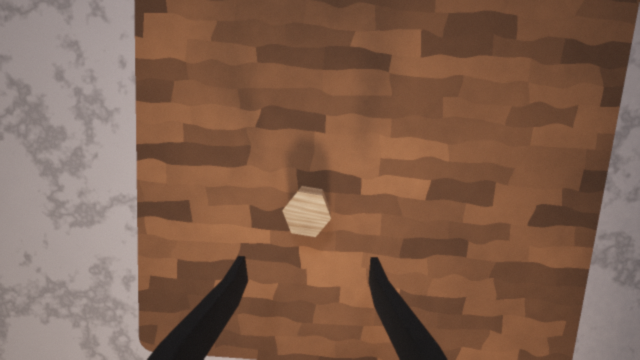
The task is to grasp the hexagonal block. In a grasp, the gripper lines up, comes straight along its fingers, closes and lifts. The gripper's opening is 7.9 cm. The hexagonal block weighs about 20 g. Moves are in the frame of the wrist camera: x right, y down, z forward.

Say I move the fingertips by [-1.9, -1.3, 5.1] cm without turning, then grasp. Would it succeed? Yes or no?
No

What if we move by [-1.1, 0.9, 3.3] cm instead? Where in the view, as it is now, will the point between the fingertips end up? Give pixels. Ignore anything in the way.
[295, 265]

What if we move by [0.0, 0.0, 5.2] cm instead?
[310, 247]

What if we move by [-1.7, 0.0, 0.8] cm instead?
[283, 265]

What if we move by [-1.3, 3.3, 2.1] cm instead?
[291, 304]

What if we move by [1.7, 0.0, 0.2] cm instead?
[333, 267]

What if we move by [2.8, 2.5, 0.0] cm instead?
[351, 307]

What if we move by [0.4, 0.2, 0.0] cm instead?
[314, 273]

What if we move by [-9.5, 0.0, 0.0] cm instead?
[160, 269]
